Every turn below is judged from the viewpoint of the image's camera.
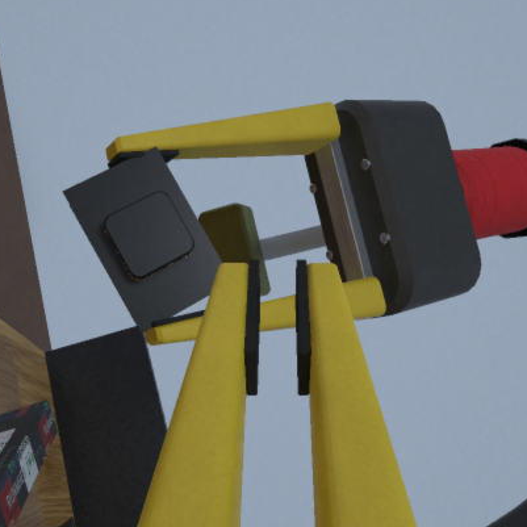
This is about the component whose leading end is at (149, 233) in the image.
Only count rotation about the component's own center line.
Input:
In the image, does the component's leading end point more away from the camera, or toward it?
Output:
toward
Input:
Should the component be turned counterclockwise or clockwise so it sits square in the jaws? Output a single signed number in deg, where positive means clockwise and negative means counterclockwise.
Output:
17
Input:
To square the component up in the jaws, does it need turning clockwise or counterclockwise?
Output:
clockwise
